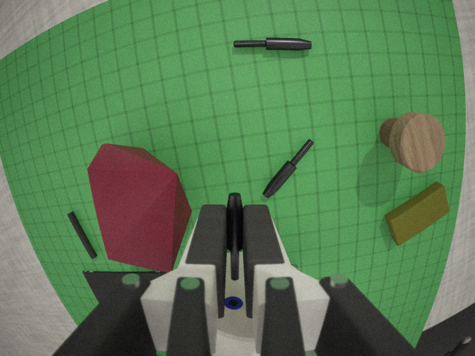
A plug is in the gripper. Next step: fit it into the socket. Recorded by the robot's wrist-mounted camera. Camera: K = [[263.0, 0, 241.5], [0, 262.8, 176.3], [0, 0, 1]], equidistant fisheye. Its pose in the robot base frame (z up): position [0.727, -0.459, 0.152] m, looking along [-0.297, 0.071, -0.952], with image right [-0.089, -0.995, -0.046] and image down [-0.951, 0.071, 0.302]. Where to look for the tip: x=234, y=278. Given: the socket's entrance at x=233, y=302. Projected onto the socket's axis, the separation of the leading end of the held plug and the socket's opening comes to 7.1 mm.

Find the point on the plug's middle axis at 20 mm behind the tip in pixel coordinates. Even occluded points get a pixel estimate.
x=234, y=243
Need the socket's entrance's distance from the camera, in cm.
12.6 cm
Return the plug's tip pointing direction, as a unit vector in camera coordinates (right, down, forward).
[-0.01, 0.96, 0.28]
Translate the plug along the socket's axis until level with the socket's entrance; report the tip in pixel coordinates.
x=233, y=289
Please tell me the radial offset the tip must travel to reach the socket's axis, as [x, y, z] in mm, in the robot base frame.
[-0.1, -0.5, 9.4]
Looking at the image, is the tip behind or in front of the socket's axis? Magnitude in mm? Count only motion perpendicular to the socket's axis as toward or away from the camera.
9.4 mm behind
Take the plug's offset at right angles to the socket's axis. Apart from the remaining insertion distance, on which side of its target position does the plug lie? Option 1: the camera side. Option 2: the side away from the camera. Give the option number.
2
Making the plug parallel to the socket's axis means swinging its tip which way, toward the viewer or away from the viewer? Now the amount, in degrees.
1 deg away
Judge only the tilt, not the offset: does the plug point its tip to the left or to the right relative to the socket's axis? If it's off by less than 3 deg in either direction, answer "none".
Right
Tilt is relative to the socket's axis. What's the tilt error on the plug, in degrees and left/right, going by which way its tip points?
5° right
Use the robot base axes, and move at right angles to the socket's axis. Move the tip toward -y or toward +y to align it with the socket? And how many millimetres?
0.5 mm -y
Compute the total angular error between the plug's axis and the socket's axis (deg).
5
